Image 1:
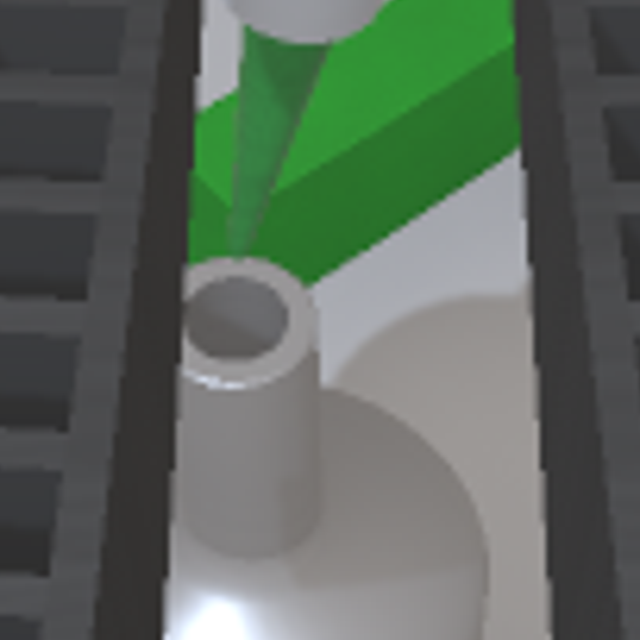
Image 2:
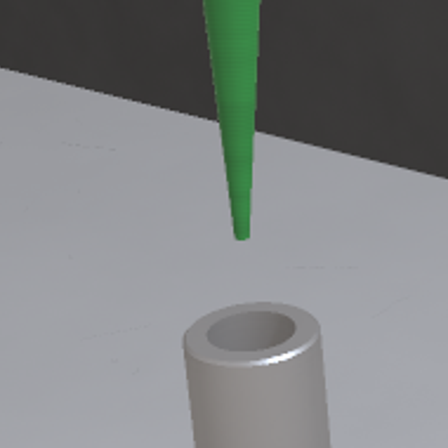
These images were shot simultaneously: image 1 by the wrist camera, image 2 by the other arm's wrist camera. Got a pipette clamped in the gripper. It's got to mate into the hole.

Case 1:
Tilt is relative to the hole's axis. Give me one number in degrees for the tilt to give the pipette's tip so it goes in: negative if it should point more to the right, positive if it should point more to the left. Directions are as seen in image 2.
-3°

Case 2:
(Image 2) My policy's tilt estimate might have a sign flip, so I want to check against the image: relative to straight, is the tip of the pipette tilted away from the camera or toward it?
The tip is tilted toward the camera.
